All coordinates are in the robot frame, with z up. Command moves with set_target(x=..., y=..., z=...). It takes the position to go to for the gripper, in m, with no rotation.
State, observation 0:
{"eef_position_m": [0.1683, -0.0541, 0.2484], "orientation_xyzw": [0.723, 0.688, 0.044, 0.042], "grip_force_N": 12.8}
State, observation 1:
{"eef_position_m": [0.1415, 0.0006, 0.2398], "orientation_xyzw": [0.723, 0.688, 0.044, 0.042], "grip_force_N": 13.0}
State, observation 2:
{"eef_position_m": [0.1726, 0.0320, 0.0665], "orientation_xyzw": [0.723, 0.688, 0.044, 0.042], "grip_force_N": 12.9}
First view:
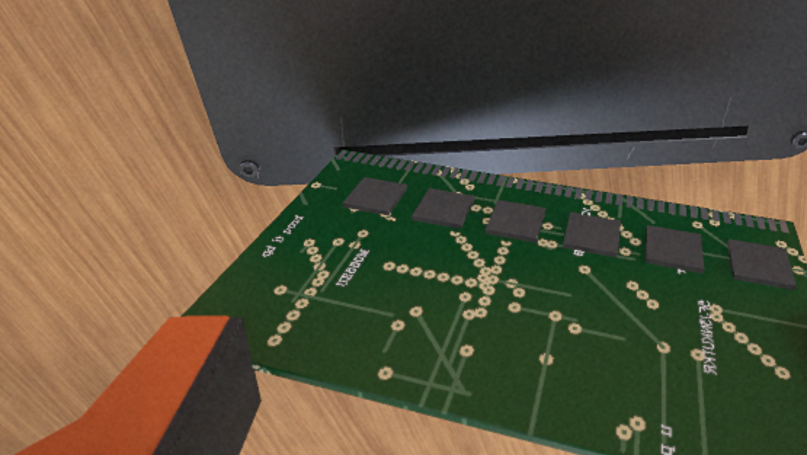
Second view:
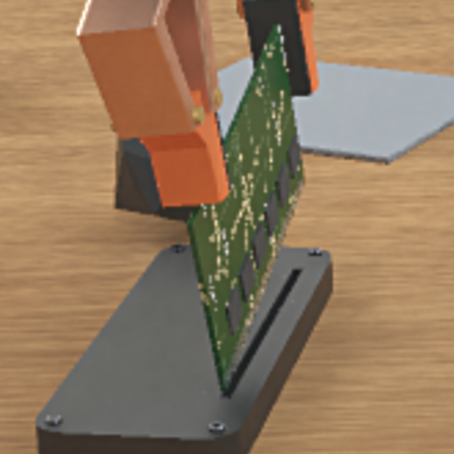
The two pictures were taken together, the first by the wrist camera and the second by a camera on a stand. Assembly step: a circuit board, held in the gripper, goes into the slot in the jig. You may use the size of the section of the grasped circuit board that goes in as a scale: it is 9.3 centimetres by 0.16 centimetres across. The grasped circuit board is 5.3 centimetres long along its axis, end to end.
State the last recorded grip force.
12.9 N
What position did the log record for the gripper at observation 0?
[0.1683, -0.0541, 0.2484]
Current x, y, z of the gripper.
[0.1726, 0.0320, 0.0665]
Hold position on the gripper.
set_target(x=0.1726, y=0.0320, z=0.0665)
